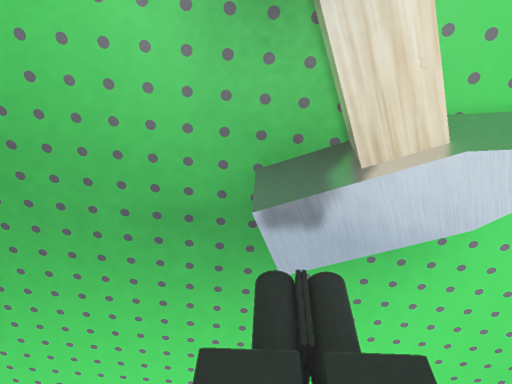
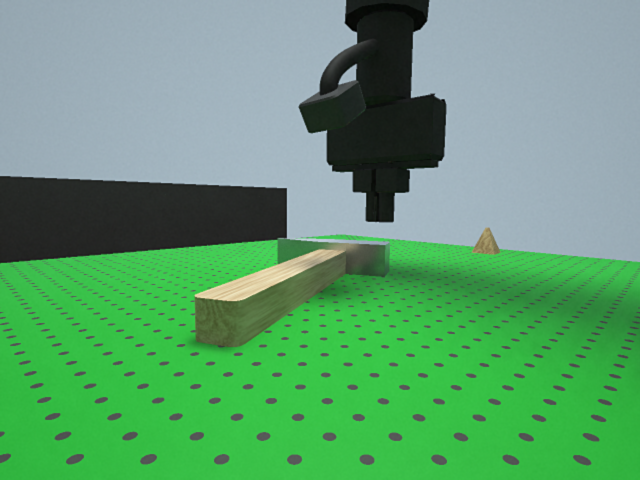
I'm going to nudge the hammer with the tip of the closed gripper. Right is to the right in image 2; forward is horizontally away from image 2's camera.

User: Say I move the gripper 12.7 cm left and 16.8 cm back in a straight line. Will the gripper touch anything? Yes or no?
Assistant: No
